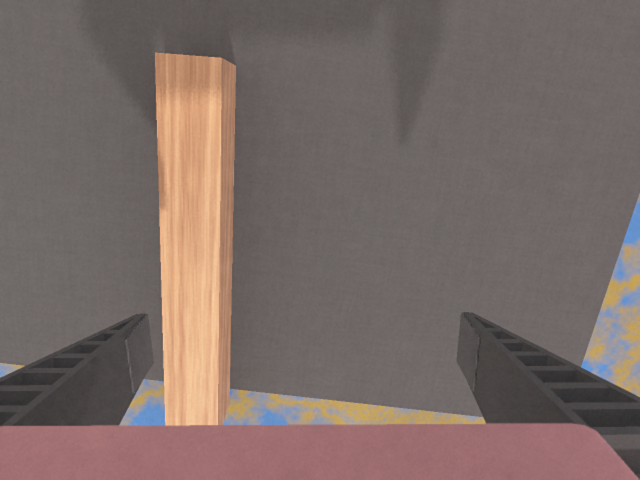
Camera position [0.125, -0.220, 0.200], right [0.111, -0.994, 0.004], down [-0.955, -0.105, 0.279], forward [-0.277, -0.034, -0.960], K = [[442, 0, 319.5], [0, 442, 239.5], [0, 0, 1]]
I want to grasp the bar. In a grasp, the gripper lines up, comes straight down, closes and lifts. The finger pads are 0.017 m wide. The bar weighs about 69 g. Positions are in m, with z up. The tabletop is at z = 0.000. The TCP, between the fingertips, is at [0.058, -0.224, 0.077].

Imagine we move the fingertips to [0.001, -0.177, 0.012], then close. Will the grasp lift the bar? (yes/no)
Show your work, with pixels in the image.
Open fingertips: [102, 368] and [299, 367]
Their height above the table: 0.012 m
Way in: clear.
The fingers overlap it by 0.017 m from their tips.
Width at the pads: 0.024 m
Once gripped, the pads press on it head-on.
Weight: about 69 g
Center of mass: [199, 261], 0.055 m horizontally from the middle of where it's gripped
The pads can hold that.
Answer: yes

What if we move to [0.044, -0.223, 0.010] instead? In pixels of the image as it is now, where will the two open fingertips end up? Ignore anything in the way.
[202, 294] and [407, 293]

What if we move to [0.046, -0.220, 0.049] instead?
[166, 330] and [419, 329]

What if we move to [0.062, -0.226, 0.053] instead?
[181, 295] and [445, 294]
